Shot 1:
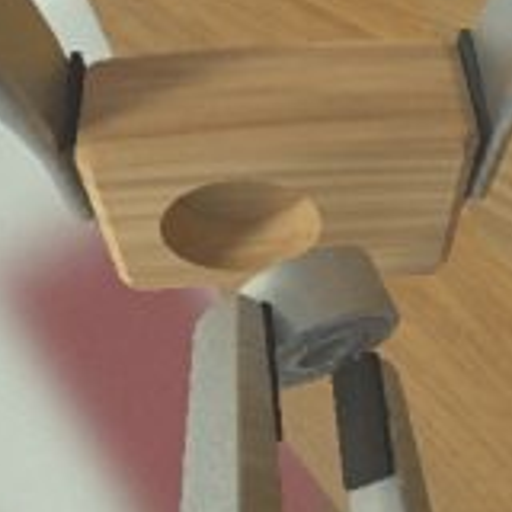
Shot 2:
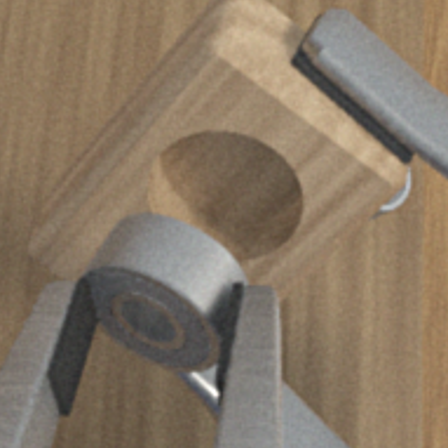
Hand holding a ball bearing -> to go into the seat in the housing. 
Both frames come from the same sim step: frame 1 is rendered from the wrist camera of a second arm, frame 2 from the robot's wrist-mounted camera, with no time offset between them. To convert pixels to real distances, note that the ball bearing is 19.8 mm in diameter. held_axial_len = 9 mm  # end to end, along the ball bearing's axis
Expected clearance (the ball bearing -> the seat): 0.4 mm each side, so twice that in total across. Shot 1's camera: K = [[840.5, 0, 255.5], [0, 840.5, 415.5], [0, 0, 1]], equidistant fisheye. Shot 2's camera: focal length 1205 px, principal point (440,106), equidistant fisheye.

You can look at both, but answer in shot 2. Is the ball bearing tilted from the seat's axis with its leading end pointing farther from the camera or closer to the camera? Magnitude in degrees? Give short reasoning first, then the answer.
Leading end at (179,269)
10 mm back along its center line: (143,329)
If it were straight, that would be at (165,322)
The difference has a component of 16.2 px farther from the camera
At about 6.06 px/mm, that's 16.2 / 6.06 = 2.7 mm
Its rear end leans asin(2.7 / 10) = 16° that way, so its leading end points closer to the camera
=> Closer, 16 deg
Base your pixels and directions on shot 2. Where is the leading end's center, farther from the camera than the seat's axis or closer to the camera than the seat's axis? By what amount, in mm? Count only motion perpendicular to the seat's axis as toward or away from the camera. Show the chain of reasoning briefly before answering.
Shot 2: leading end at (179,269), seat at (224,198)
Shot 1: leading end at (297,290), seat at (240,229)
Let g be the gap along the axis, d the offset away from shot 2's camera, and s the offset to the right in shot 2
s ≈ -3.3 mm
In shot 2 it looks 10.1 mm out along the axis: 0.59 g + 0.8 d + 0.01 s = 10.1
In shot 1 it looks 7.7 mm out along the axis: 0.82 g - 0.26 d - 0.5 s = 7.7
Solving: g = 9.2 mm, d = 5.9 mm
=> Farther, 5.9 mm
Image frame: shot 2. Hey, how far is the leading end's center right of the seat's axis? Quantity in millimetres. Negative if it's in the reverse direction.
-3.3
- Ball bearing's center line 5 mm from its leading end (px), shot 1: (313,325)
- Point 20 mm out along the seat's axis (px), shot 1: (244,371)
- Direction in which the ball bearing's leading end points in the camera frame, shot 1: [-0.38, -0.89, 0.26]
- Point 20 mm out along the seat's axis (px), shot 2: (200,298)
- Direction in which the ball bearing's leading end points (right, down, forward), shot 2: [0.31, -0.63, 0.71]
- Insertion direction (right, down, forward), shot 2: [0.00, -0.51, 0.86]
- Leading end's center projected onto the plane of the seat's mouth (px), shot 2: (191,226)
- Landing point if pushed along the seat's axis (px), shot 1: (293,229)
